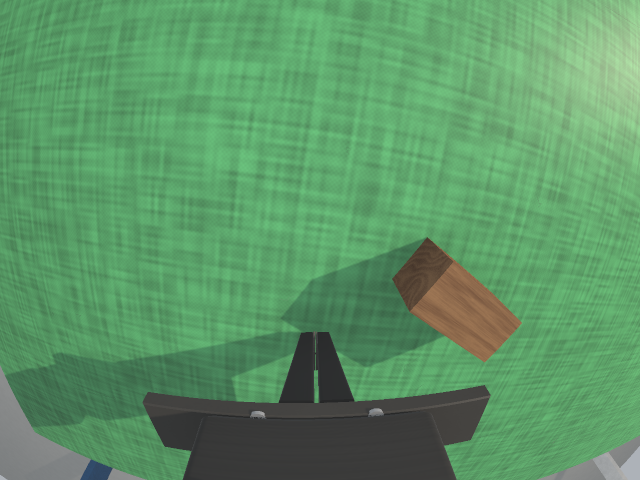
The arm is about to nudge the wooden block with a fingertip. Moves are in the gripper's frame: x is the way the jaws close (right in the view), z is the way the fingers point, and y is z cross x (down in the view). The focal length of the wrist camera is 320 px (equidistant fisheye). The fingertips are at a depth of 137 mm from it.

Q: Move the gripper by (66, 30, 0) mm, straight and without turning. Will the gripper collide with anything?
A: No

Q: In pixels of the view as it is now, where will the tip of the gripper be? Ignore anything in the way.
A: (444, 377)

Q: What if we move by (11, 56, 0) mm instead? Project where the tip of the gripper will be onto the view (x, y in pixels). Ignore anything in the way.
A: (337, 420)

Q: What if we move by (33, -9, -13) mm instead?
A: (398, 338)

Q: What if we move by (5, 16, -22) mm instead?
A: (329, 400)

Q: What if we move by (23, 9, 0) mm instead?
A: (365, 354)

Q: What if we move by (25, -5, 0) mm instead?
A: (372, 329)

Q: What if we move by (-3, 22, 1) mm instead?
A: (309, 375)
